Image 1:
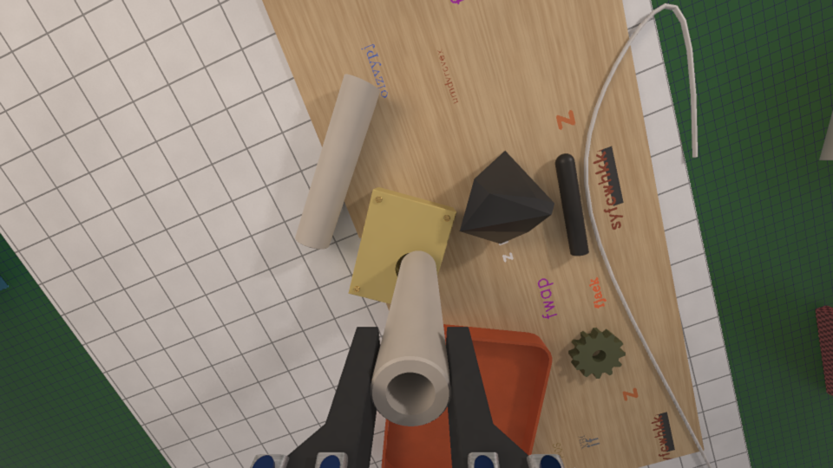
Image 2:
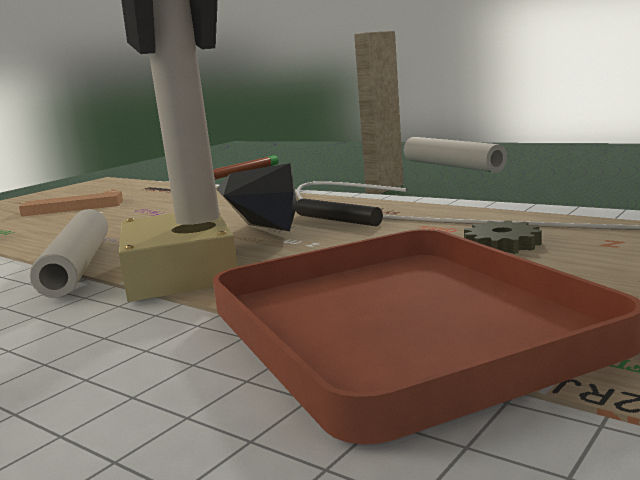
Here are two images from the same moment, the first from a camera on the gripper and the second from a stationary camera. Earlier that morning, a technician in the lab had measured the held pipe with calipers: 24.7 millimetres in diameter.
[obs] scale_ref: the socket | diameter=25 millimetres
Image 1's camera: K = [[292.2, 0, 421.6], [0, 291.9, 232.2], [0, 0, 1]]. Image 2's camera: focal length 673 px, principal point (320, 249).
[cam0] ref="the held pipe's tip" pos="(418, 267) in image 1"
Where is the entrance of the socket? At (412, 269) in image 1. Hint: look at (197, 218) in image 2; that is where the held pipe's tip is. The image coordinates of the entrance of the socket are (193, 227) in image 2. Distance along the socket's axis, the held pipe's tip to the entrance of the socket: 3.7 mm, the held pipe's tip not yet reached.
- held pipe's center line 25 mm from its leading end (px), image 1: (417, 281)
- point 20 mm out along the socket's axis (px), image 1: (411, 279)
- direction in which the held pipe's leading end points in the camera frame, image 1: [0.01, -0.21, 0.98]
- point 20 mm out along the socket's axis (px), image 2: (188, 192)
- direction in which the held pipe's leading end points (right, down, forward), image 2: [0.10, 0.96, 0.28]
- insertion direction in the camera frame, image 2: [0.09, 0.96, 0.28]
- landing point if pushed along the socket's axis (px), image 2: (198, 225)
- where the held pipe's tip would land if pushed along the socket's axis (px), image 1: (418, 266)
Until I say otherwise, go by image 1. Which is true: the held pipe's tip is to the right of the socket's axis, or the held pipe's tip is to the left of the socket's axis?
right
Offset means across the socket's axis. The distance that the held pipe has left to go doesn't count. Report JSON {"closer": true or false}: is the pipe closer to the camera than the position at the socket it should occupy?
{"closer": true}
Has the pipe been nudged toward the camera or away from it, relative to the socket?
Toward it
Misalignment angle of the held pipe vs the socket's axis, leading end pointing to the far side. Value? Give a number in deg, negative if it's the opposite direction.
0
